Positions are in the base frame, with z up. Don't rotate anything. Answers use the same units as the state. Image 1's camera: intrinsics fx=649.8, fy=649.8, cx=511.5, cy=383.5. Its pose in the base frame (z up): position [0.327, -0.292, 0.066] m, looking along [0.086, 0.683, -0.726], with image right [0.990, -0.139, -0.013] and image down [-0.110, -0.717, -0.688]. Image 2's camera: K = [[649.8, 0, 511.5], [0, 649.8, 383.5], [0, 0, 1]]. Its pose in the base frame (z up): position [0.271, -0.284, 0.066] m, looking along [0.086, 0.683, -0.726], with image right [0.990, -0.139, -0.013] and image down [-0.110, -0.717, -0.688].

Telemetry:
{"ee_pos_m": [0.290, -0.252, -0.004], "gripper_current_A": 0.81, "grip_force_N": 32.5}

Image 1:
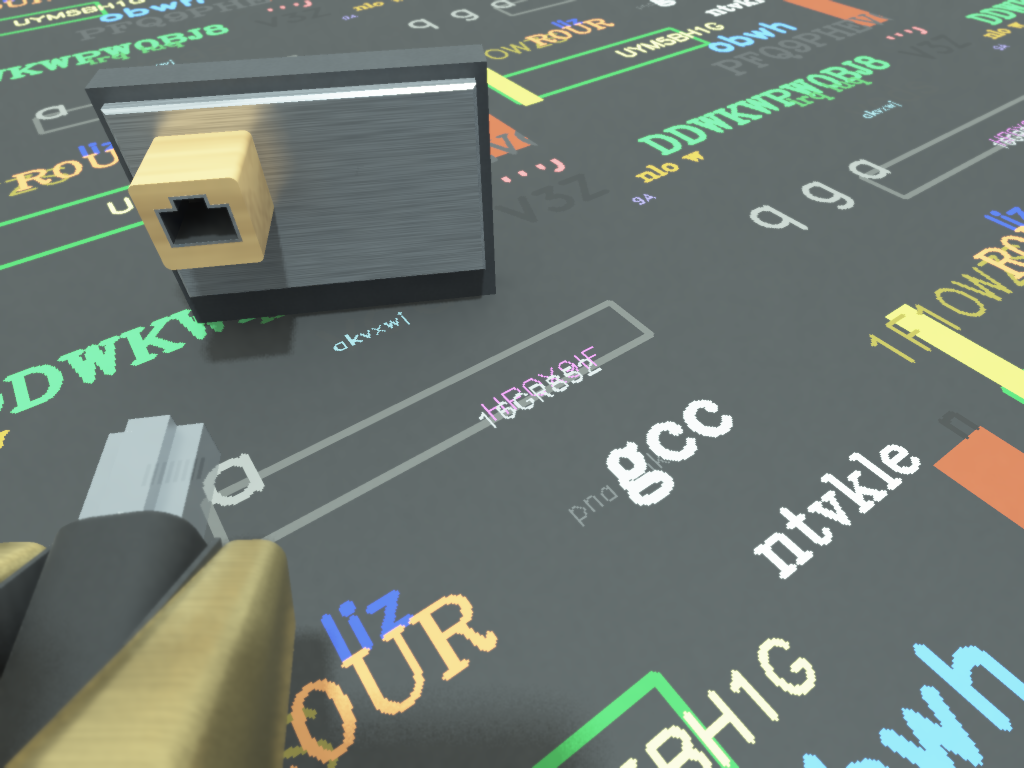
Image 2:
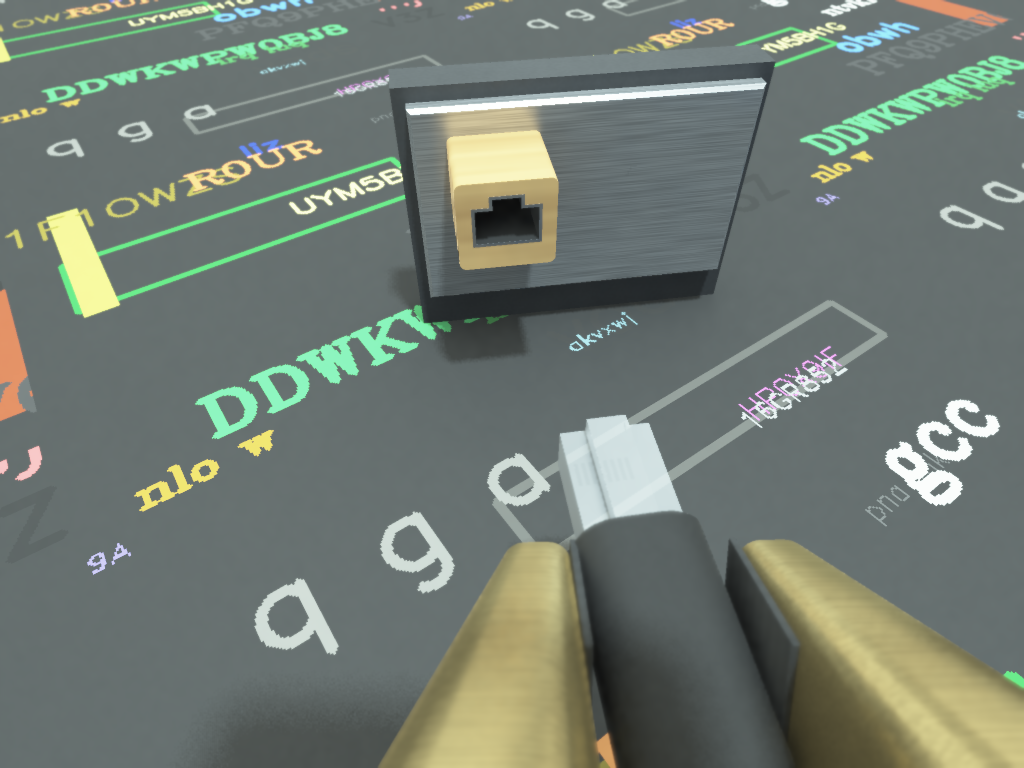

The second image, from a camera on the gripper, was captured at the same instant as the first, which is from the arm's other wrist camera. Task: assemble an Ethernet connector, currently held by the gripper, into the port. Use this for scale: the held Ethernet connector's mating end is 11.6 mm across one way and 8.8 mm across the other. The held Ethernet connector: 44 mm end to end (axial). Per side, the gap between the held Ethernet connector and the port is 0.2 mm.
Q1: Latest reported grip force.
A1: 32.5 N
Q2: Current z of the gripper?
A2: -0.004 m
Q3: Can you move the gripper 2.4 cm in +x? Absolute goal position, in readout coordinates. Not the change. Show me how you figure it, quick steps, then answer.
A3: Now at [0.290, -0.252, -0.004]
Move by [0.024, 0.000, 0.000]
x: 0.290 + 0.024 = 0.314
y: -0.252 + 0.000 = -0.252
z: -0.004 + 0.000 = -0.004
So: [0.314, -0.252, -0.004]
